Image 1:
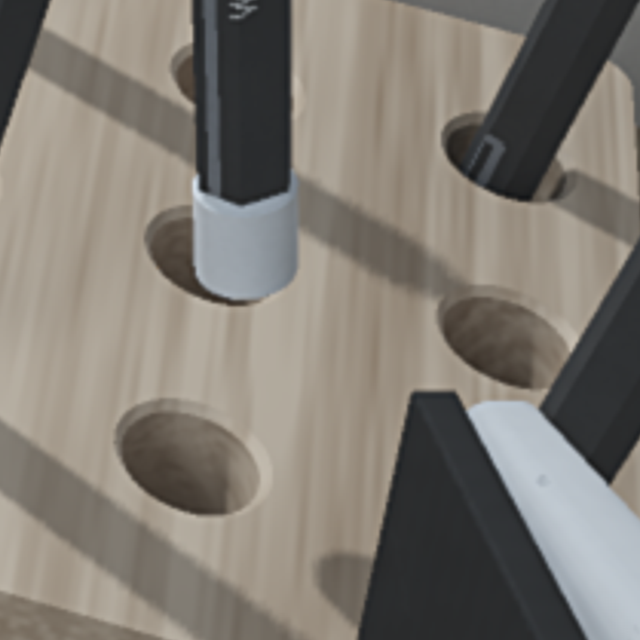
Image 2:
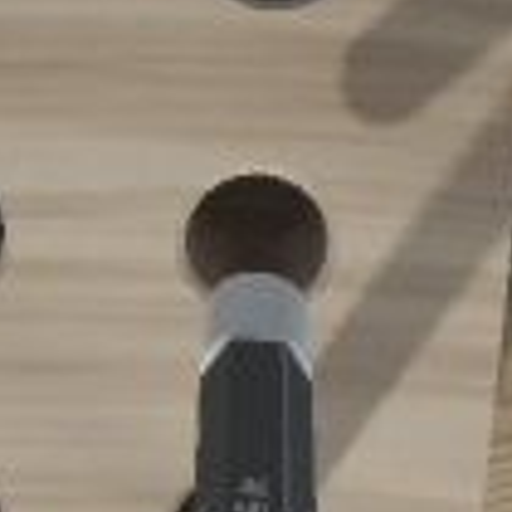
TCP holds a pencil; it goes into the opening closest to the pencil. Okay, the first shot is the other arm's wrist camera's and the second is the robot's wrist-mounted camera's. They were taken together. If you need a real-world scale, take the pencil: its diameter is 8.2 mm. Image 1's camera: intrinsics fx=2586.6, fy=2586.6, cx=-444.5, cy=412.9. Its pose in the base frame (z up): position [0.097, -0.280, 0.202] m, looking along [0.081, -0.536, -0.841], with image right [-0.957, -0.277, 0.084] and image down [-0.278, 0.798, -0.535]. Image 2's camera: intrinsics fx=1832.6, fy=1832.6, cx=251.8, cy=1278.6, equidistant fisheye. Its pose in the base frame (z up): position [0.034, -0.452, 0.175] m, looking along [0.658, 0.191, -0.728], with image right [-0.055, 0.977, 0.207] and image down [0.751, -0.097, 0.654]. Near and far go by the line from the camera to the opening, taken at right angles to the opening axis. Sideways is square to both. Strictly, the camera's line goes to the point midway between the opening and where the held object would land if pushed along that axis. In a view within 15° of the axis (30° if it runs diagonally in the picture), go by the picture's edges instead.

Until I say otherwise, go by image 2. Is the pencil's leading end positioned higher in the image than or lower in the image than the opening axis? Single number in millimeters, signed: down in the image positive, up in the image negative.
2.3
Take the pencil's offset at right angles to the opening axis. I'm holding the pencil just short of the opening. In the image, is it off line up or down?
down
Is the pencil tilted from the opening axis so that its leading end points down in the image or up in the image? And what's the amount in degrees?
Up, 19°
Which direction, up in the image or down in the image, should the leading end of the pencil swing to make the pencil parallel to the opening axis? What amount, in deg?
Down, 19°
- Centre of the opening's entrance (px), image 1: (193, 456)
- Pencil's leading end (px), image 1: (246, 276)
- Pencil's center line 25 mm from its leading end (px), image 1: (242, 26)
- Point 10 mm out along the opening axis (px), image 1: (229, 377)
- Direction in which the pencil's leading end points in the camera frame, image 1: [0.19, 0.73, 0.65]
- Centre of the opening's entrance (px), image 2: (256, 242)
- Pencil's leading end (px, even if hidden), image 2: (255, 310)
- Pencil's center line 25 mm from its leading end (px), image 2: (255, 490)
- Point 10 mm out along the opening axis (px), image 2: (256, 260)
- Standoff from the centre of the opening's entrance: 21.2 mm
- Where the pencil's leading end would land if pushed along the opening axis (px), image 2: (255, 267)
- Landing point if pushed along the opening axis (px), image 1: (168, 449)
